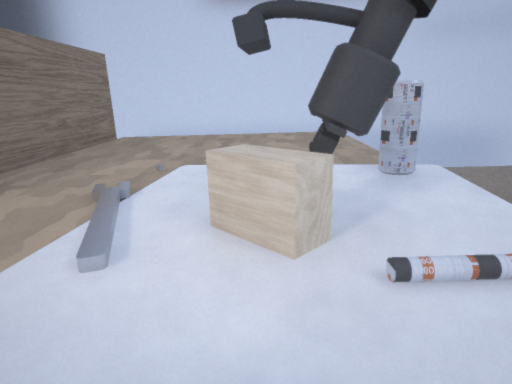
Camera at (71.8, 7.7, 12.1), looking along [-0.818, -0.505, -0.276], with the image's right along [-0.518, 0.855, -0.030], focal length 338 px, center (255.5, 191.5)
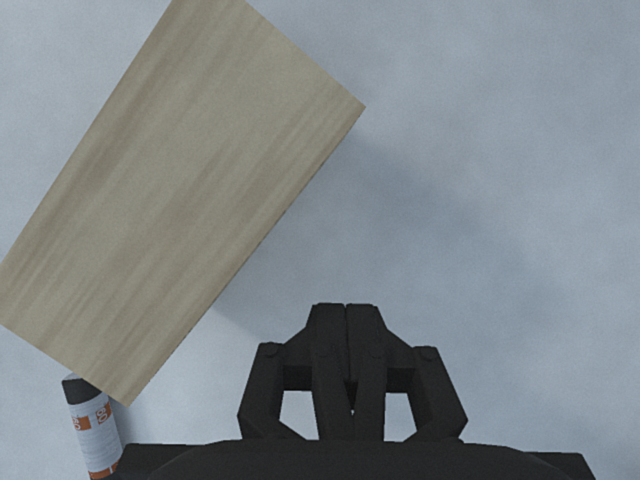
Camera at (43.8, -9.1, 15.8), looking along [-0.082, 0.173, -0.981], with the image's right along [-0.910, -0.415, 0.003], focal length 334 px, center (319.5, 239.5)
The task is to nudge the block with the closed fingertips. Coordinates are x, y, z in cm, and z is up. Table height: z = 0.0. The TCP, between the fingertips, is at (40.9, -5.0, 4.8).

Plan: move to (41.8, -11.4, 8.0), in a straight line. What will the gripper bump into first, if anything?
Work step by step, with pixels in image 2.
Path of the gripper's tip: (343, 318) to (442, 118)
Height above the table: 4.8 cm to 8.0 cm
Nothing is in the way.
Answer: Nothing

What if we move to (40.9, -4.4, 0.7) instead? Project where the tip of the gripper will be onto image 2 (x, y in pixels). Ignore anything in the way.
(332, 292)
